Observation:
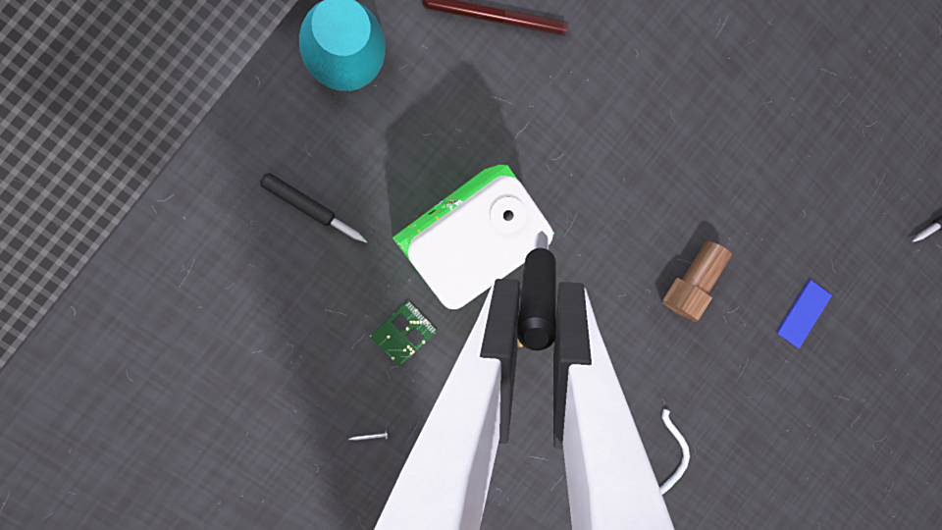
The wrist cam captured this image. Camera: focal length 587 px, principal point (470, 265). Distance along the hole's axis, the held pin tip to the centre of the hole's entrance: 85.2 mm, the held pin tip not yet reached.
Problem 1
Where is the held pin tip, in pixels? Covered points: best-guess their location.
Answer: (541, 231)
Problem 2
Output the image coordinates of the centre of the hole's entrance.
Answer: (508, 215)
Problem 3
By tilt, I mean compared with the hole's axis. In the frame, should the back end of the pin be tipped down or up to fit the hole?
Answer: up
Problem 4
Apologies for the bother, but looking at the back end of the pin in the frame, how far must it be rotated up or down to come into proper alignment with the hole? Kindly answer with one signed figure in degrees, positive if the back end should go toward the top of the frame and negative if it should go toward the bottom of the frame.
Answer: +14°
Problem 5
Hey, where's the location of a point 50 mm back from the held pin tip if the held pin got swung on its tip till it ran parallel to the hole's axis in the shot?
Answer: (572, 251)
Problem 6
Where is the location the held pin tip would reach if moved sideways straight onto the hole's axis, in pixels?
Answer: (537, 237)
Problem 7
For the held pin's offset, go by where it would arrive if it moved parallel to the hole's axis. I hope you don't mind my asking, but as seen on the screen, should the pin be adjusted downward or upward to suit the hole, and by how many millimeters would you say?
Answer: Downward, 2 mm
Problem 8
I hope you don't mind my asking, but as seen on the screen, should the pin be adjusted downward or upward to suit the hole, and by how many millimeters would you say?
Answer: Downward, 2 mm
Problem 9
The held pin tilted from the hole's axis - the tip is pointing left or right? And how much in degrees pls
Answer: right, 11 degrees
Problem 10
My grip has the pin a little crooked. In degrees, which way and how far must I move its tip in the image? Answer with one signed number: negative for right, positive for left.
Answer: 11°
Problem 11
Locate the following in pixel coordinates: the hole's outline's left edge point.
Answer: (502, 215)
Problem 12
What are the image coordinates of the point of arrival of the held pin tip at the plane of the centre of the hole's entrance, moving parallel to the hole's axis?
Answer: (511, 211)
